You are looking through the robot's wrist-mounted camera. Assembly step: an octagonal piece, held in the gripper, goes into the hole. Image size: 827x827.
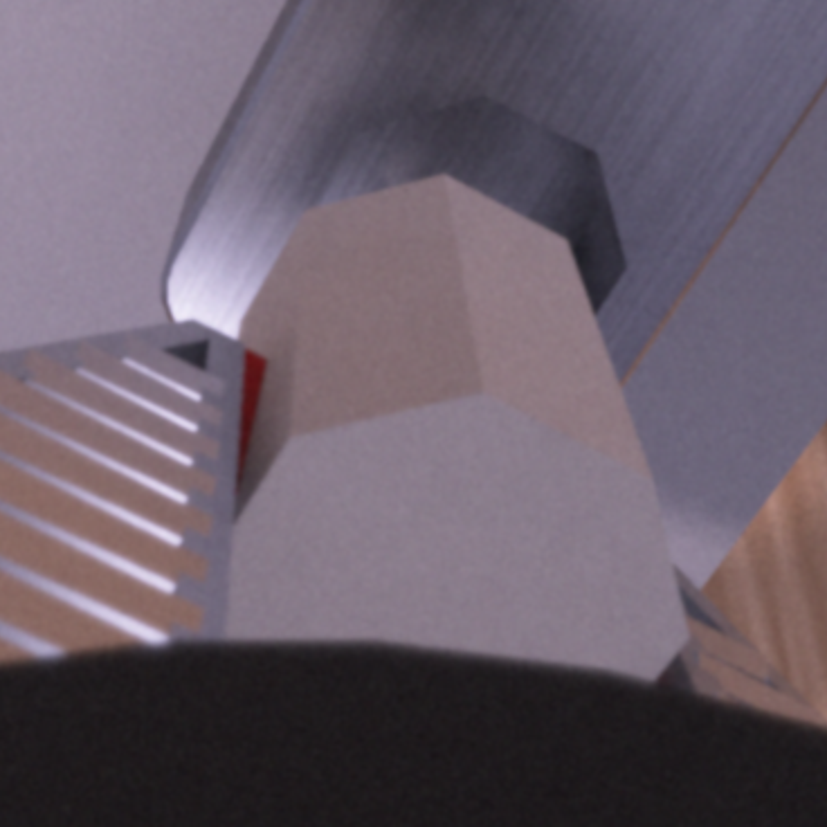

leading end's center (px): (417, 341)
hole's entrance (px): (463, 253)
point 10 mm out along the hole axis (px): (472, 296)
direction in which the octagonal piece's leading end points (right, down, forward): [0.06, -0.39, 0.92]
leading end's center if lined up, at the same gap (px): (477, 320)
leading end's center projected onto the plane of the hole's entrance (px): (410, 272)

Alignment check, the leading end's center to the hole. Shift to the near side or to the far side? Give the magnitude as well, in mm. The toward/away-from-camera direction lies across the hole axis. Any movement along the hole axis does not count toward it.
1.1 mm to the near side

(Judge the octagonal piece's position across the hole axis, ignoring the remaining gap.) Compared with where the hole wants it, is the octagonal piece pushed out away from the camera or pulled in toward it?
Pushed out

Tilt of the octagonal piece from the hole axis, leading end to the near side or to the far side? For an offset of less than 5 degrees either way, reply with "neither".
neither

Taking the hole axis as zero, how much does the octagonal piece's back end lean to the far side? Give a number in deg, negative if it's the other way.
1.4
